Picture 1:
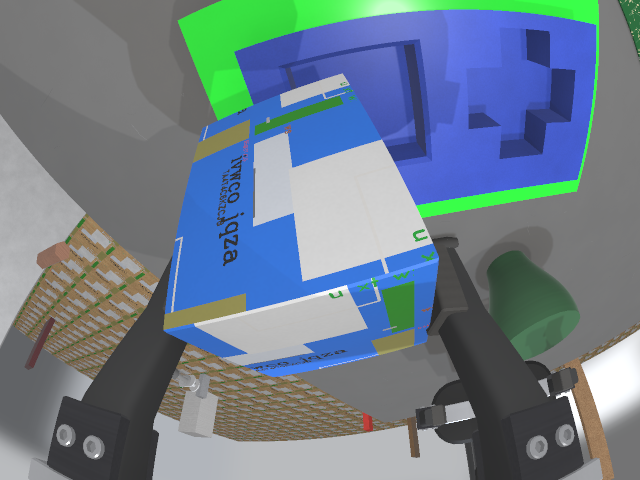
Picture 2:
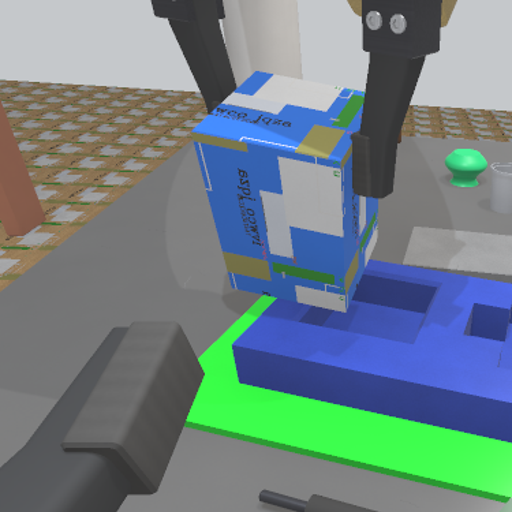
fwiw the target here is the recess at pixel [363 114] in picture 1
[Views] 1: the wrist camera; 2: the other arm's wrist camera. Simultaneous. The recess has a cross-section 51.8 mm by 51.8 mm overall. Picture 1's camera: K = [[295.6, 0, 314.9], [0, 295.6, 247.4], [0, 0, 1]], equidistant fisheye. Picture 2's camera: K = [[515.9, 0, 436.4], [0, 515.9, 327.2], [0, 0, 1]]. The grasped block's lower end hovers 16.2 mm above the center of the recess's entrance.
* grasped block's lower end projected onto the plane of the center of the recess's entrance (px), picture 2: (311, 293)
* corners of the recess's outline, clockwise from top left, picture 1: (284, 69), (415, 44), (427, 158), (317, 178)
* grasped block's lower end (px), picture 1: (295, 153)
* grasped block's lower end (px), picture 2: (309, 263)

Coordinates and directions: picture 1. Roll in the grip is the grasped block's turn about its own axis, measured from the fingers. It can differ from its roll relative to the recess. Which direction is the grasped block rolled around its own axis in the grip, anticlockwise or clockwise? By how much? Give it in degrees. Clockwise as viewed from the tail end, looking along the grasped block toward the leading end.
17.6° anticlockwise
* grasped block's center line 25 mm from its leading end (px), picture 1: (302, 198)
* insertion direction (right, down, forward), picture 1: [0.01, -0.68, 0.73]
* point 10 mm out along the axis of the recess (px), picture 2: (372, 281)
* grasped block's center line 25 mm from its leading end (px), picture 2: (304, 219)
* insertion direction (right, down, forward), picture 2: [-0.07, 0.82, 0.57]

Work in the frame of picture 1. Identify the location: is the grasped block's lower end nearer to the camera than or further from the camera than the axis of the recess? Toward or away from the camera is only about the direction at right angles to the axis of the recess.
further

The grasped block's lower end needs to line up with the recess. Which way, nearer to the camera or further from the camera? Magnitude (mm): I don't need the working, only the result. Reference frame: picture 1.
8.0 mm nearer

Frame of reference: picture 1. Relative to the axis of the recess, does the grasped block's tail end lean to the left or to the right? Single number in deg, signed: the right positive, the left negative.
+7.2
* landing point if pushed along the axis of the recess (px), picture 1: (297, 137)
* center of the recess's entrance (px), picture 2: (372, 300)
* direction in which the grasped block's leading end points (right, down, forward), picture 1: [-0.14, -0.80, 0.58]
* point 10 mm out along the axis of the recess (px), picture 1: (366, 121)

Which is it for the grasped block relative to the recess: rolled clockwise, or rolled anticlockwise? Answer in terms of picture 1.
anticlockwise
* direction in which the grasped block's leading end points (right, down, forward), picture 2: [-0.11, 0.66, 0.74]

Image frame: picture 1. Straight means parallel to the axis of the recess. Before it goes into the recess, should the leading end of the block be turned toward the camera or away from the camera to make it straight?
away

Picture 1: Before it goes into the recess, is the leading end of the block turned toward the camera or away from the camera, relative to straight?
toward

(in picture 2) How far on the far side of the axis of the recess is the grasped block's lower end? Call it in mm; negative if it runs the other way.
+7.7

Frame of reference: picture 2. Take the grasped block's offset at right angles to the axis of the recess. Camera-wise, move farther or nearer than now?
Nearer

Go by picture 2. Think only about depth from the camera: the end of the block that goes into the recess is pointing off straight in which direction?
Away from the camera

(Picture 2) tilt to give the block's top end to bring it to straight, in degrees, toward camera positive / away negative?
-14.0°
